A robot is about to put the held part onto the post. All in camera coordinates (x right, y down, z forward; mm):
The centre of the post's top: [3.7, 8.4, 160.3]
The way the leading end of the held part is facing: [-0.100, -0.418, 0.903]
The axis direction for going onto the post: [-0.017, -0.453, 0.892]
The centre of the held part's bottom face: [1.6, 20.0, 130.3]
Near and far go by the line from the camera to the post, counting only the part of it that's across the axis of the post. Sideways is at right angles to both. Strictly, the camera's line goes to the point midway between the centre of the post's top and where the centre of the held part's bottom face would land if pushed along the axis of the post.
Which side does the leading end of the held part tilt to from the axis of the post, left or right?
left

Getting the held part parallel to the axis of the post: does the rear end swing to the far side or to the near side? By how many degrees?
far side, 1.8 degrees

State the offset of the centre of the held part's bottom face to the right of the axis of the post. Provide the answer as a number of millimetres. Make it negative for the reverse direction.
-2.4

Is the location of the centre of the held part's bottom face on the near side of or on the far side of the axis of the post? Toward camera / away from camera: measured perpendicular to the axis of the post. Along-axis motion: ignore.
near side
